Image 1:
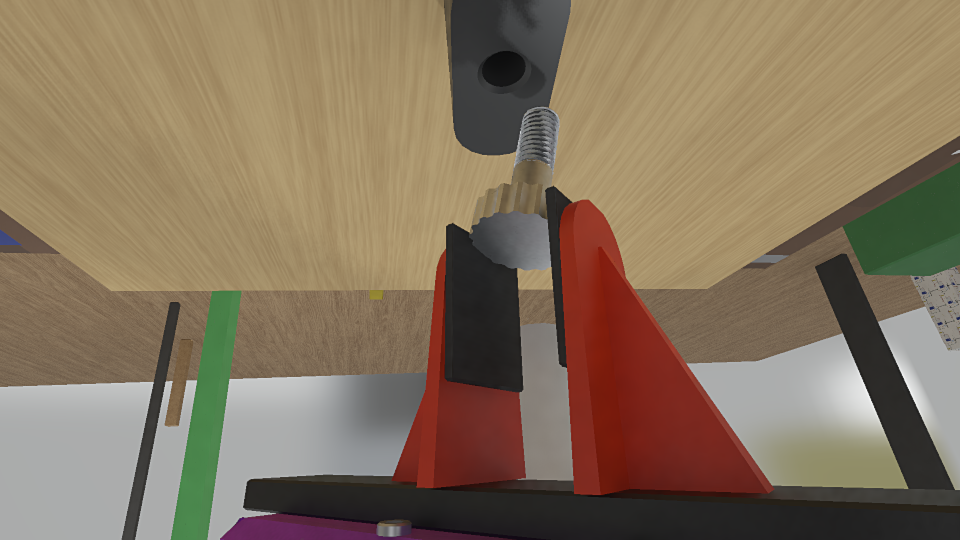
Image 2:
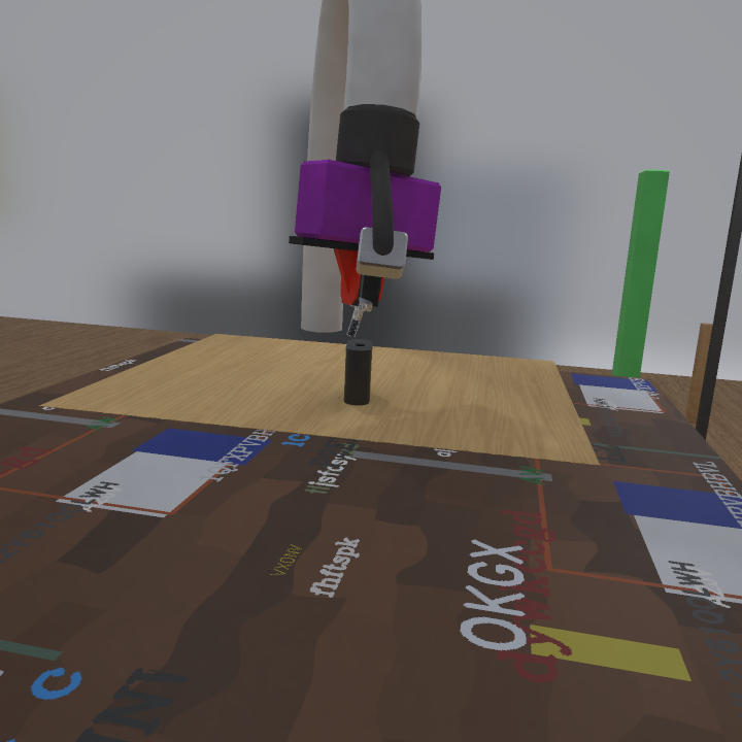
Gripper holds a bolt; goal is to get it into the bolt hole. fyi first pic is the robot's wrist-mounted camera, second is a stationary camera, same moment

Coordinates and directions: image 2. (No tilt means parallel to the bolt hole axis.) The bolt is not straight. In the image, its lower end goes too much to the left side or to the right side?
left

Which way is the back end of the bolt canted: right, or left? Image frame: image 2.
It's canted right.

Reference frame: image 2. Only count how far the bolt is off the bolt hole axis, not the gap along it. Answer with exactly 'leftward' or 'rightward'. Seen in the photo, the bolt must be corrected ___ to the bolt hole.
rightward

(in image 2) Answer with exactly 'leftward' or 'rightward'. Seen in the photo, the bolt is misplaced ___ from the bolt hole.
leftward

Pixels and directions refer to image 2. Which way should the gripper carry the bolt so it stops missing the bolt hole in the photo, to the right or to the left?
It should carry it to the right.

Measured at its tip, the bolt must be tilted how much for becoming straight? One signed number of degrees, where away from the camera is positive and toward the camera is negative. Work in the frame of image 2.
-4°

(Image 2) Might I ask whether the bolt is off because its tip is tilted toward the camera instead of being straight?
No

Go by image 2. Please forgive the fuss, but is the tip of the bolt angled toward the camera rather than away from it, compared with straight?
No

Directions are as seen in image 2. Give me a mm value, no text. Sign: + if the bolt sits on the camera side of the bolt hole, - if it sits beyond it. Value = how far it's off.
-7.0

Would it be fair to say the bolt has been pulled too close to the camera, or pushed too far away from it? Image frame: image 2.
pushed

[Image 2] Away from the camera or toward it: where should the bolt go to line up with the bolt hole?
Toward it
